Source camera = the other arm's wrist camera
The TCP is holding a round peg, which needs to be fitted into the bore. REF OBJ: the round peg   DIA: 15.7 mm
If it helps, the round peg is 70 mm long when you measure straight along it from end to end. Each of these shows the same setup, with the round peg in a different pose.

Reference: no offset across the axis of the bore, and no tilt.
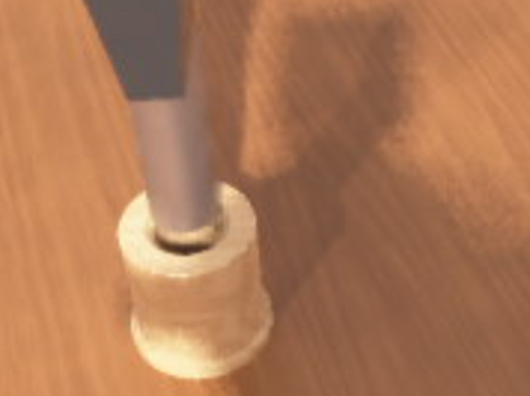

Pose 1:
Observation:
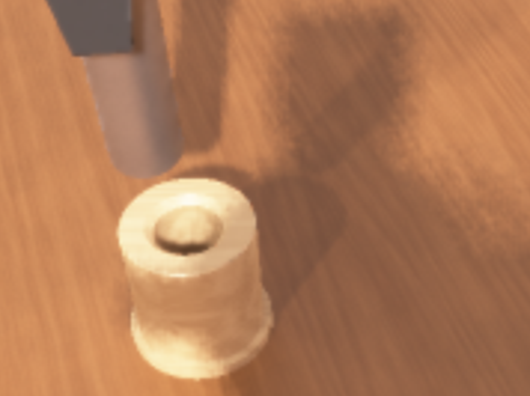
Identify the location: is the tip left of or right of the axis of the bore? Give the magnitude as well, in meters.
Left, 0.0059 m

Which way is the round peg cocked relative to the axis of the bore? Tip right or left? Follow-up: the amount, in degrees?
Right, 1 deg

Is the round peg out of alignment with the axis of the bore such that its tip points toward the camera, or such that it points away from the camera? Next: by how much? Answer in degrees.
Away, 9 deg

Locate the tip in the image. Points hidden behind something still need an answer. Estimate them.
(147, 154)

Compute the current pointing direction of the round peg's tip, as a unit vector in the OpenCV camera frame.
[0.02, 0.51, 0.86]

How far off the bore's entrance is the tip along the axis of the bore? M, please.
0.0210 m

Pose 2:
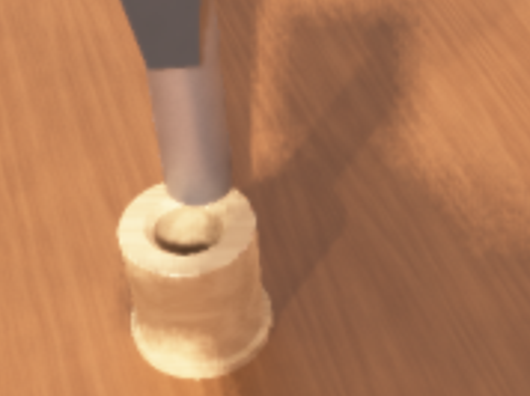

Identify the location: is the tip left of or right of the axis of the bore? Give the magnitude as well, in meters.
Right, 0.0041 m

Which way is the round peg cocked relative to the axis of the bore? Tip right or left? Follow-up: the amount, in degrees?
0 deg

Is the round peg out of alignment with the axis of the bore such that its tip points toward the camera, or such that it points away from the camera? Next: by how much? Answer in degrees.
Toward, 3 deg

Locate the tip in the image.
(200, 190)

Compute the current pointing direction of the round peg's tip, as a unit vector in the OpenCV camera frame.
[0.03, 0.67, 0.74]

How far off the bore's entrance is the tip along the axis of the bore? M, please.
0.0016 m

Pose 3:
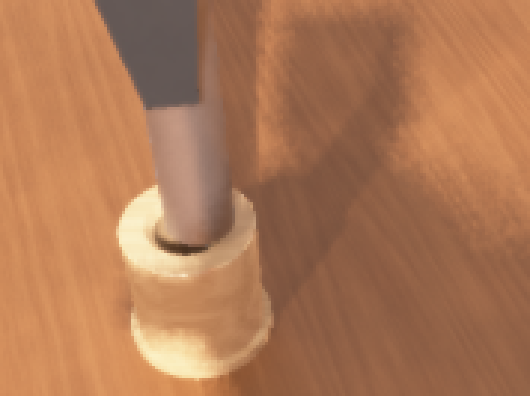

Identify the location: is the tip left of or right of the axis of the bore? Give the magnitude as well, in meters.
Right, 0.0030 m

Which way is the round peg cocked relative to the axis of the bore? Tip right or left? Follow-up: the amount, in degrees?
0 deg

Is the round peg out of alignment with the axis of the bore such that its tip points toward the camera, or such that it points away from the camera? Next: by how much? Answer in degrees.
Toward, 2 deg

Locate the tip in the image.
(200, 227)

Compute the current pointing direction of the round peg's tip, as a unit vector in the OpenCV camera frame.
[0.03, 0.67, 0.74]

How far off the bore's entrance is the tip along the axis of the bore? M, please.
0.0032 m

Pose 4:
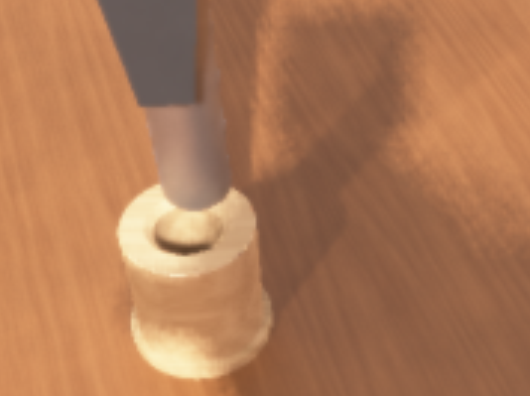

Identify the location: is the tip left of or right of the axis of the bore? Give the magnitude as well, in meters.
Right, 0.0035 m

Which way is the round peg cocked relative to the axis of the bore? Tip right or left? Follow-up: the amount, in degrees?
Right, 1 deg

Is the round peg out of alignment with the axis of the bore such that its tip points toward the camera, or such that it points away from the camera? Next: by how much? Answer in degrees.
Away, 9 deg

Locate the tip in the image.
(197, 188)

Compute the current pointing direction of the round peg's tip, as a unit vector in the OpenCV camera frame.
[0.02, 0.51, 0.86]

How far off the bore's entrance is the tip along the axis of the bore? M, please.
0.0065 m

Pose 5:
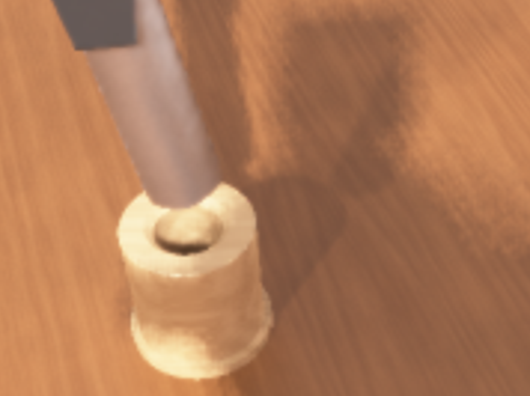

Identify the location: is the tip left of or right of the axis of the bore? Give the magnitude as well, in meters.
Right, 0.0012 m

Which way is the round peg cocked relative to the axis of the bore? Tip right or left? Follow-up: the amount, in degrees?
Right, 10 deg

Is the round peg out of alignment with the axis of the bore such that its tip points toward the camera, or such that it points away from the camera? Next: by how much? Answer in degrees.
Toward, 4 deg

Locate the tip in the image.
(187, 189)

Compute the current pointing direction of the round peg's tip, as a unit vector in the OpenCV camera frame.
[0.21, 0.65, 0.73]

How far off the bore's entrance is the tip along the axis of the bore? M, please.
0.0247 m

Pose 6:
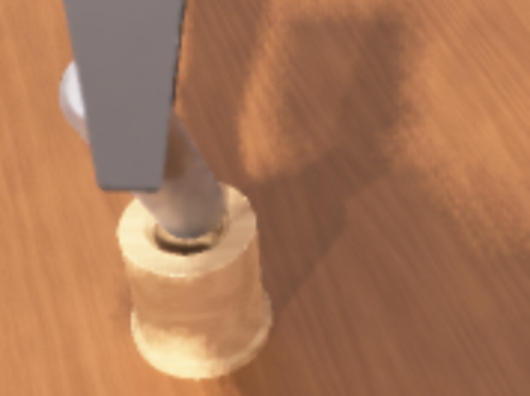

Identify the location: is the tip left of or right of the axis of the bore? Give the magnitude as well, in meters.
Right, 0.0016 m

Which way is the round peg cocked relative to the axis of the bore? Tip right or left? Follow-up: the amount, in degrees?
Right, 9 deg

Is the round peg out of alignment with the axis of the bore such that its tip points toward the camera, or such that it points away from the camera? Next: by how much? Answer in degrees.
Away, 29 deg

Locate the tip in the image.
(191, 207)

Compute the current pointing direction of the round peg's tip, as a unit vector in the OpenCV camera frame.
[0.09, 0.17, 0.98]

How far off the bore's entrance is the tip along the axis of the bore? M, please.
0.0040 m

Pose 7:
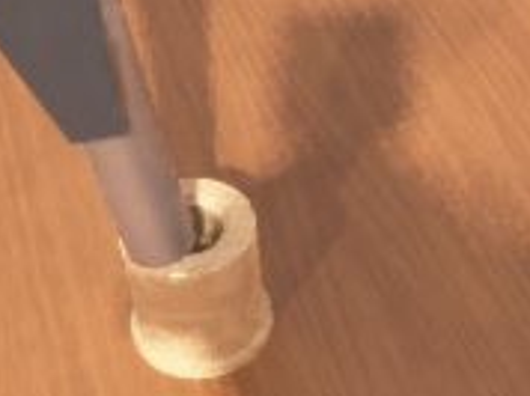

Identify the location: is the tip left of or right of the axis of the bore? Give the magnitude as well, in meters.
Left, 0.0062 m

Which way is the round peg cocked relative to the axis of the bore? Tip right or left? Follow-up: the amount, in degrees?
Right, 7 deg

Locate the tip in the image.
(162, 247)

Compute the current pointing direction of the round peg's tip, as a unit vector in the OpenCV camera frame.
[0.14, 0.63, 0.77]

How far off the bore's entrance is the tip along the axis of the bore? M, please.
0.0024 m
